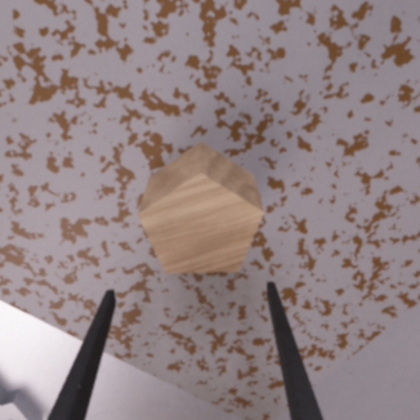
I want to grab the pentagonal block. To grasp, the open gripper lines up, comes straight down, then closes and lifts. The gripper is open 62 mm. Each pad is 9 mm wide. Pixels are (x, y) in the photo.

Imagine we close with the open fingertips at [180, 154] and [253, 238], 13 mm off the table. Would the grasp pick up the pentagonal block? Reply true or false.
true
